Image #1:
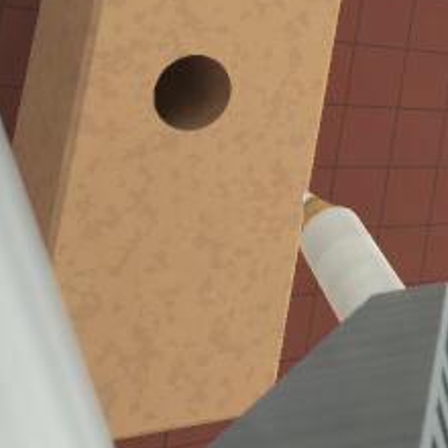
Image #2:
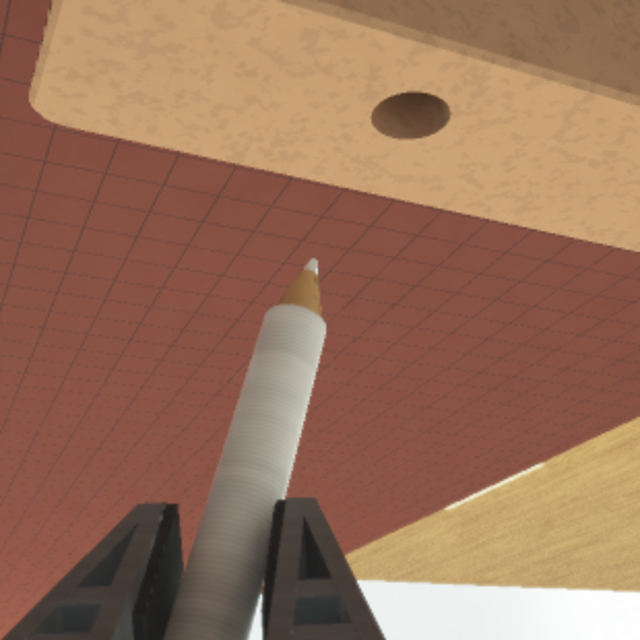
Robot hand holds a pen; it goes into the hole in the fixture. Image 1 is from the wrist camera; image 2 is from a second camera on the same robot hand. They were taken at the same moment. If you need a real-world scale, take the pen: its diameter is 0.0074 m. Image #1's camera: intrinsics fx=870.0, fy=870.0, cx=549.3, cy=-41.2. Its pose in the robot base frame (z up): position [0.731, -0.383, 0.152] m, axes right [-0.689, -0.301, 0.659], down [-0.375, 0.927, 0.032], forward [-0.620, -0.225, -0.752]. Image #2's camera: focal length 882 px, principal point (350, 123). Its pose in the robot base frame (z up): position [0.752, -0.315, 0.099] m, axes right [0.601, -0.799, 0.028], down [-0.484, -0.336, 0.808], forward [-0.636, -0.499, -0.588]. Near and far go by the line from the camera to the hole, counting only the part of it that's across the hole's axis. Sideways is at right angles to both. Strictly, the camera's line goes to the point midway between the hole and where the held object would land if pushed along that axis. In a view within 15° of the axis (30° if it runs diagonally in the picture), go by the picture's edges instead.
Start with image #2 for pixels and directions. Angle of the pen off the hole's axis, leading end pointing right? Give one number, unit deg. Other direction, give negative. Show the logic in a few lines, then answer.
Leading end at (313, 259)
30 mm back along its center line: (247, 494)
If it were straight, that would be at (314, 519)
The difference has a component of 61.6 px left
At about 9.84 px/mm, that's 61.6 / 9.84 = 6.3 mm
Its rear end leans asin(6.3 / 30) = 12° that way, so its leading end points right
=> 12
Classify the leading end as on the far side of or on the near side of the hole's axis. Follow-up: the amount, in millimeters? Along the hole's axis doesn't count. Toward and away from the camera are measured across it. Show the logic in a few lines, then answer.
Image #2: leading end at (313, 259), hole at (410, 116)
Image #1: leading end at (305, 194), hole at (193, 92)
Let g be the gap along the axis, d the offset away from image #2's camera, and s the offset to the right in image #2
s ≈ -13.2 mm
In image #2 it looks 16.7 mm out along the axis: 0.81 g + 0.59 d + 0.04 s = 16.7
In image #1 it looks 6.2 mm across the axis (down is positive): -0.7 d - 0.71 s = 6.2
Solving: g = 18.0 mm, d = 4.5 mm
=> far side, 4.5 mm
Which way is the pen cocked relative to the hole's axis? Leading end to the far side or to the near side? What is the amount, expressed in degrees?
far side, 12°
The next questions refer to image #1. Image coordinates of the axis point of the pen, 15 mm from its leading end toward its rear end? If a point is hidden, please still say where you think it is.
(345, 260)
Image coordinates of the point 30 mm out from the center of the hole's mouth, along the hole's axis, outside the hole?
(287, 132)
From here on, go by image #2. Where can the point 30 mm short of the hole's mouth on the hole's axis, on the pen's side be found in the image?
(428, 332)
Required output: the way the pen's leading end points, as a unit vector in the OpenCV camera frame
[0.19, -0.67, 0.72]
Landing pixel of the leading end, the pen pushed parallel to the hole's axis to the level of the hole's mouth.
(313, 140)
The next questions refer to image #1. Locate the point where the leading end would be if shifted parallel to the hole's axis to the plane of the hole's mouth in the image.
(249, 165)
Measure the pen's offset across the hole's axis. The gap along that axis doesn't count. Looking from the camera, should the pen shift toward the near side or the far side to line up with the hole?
Near side
